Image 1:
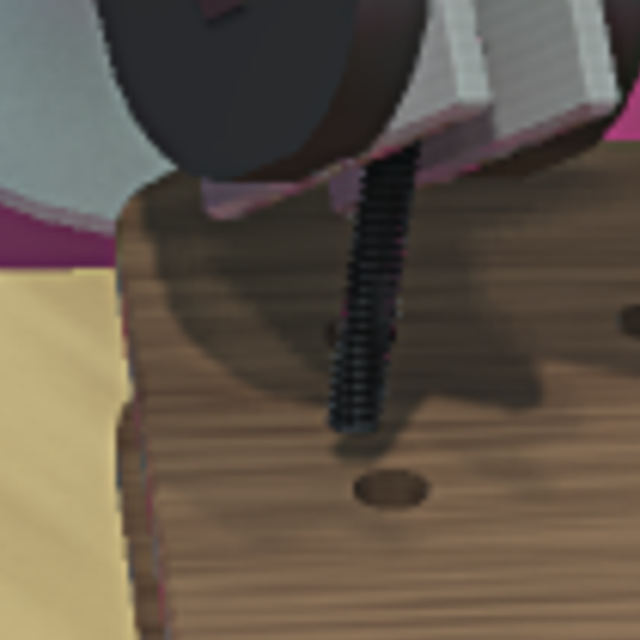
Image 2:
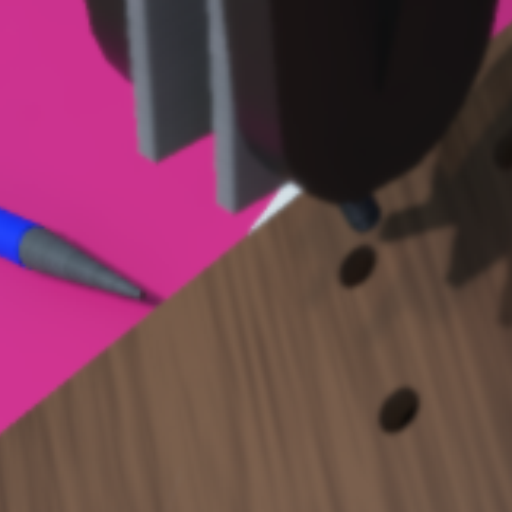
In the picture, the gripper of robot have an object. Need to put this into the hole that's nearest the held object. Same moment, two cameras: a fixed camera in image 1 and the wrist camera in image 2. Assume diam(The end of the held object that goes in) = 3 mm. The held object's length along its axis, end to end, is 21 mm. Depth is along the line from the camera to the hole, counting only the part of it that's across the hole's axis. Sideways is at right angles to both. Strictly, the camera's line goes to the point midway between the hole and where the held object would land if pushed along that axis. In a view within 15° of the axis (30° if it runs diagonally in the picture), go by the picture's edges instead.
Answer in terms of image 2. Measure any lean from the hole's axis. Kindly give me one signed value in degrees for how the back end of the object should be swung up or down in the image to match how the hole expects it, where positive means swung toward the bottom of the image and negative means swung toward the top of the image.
+11.6°
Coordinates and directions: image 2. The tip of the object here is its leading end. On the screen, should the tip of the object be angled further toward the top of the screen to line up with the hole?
Yes
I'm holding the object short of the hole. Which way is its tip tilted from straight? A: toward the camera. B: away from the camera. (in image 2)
B
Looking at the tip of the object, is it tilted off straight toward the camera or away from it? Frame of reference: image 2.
Away
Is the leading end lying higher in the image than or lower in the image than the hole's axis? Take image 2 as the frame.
higher
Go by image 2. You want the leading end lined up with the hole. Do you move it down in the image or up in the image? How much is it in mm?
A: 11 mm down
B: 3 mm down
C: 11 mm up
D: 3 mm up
B
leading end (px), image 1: (351, 428)
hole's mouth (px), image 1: (391, 489)
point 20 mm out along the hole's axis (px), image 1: (399, 144)
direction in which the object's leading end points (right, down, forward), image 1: [-0.15, 0.97, 0.19]
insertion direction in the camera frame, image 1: [-0.03, 0.87, 0.48]
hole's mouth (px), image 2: (357, 266)
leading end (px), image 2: (365, 217)
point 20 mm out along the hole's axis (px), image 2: (196, 130)
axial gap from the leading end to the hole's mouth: 2 mm
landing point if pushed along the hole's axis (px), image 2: (380, 230)
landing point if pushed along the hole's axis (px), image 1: (351, 461)
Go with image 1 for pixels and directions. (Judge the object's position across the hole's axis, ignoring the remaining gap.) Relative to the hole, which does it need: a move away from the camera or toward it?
toward
